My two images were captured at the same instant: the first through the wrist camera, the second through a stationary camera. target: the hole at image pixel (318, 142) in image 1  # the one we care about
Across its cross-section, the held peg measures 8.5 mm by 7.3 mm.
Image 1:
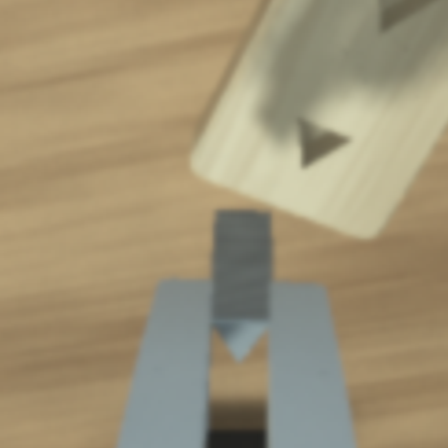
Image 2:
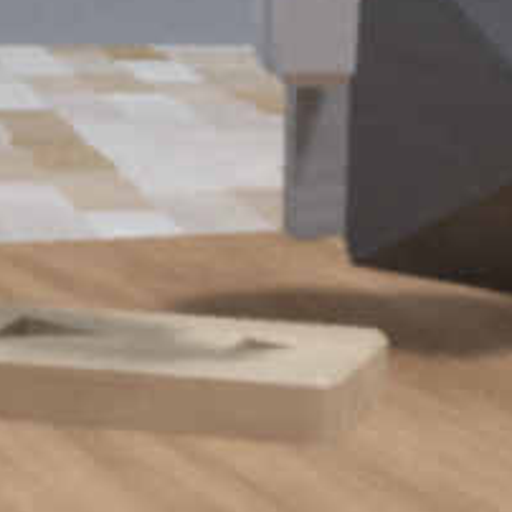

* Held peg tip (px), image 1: [243, 222]
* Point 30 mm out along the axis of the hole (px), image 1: [331, 257]
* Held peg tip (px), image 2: [306, 236]
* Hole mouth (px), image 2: [257, 345]
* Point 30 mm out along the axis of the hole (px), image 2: [263, 116]
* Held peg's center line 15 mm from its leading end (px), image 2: [309, 117]
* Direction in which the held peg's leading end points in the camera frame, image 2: [0.00, 0.96, 0.28]
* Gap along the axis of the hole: 16.4 mm
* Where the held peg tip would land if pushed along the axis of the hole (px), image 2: [302, 363]
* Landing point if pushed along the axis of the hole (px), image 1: [242, 162]

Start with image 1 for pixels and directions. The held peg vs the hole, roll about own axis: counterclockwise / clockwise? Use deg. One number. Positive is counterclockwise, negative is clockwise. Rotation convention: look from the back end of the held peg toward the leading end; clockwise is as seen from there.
23

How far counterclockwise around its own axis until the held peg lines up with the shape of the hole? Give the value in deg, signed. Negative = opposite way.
-23

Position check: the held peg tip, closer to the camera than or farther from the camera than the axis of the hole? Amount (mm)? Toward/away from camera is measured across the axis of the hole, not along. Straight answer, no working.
Farther, 3.0 mm

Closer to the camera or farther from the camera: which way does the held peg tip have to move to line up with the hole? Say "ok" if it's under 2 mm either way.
Closer

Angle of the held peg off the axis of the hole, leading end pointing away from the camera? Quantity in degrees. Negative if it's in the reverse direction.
1

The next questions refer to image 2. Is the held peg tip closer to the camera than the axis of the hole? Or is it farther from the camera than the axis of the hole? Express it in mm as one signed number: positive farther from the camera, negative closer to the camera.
-11.0

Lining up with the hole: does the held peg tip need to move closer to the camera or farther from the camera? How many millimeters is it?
Farther, 11.0 mm
